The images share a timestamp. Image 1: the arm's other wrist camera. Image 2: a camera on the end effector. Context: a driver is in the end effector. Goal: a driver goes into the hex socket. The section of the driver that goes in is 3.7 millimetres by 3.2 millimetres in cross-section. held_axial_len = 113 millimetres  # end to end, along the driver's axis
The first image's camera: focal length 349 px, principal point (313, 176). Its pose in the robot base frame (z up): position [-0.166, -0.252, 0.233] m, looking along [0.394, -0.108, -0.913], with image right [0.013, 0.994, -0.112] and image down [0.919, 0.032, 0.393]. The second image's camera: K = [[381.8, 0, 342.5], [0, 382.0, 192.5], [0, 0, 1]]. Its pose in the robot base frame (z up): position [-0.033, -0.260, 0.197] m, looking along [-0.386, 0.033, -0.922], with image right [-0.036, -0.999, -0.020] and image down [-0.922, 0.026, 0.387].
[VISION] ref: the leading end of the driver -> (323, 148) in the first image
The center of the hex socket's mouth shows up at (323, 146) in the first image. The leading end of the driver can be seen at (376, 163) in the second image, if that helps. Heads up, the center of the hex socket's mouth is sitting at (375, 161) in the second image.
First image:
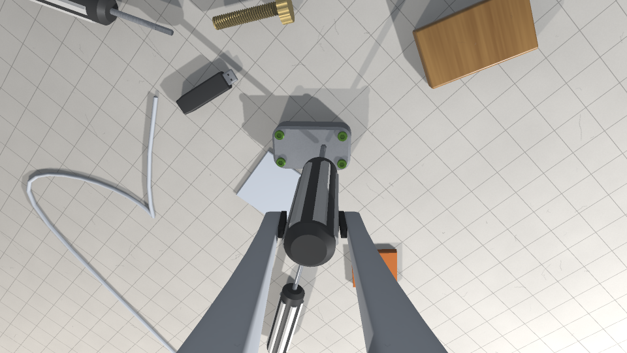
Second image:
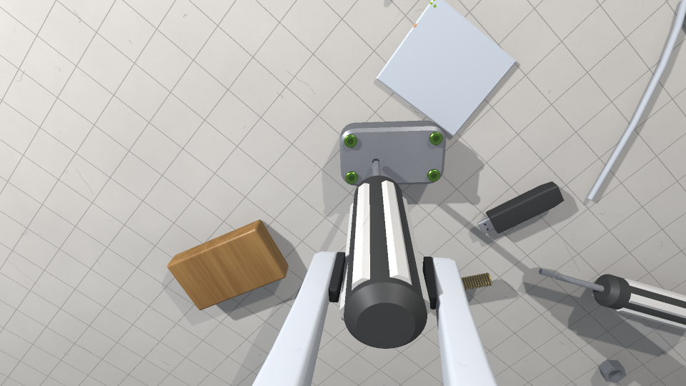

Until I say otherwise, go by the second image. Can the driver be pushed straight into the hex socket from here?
Not yet. Tilt the driver's tail end 2 degrees to the right, pivoting on its tip. Then slide it straight in.
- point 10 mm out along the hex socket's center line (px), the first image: (322, 151)
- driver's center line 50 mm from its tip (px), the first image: (318, 179)
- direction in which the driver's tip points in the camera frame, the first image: [0.07, -0.39, 0.92]
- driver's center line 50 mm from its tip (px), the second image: (378, 206)
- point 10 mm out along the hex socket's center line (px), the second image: (377, 168)
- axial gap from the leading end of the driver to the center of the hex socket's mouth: 3.0 mm
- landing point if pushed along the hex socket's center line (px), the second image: (375, 161)
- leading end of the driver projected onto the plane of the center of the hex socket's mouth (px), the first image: (323, 146)
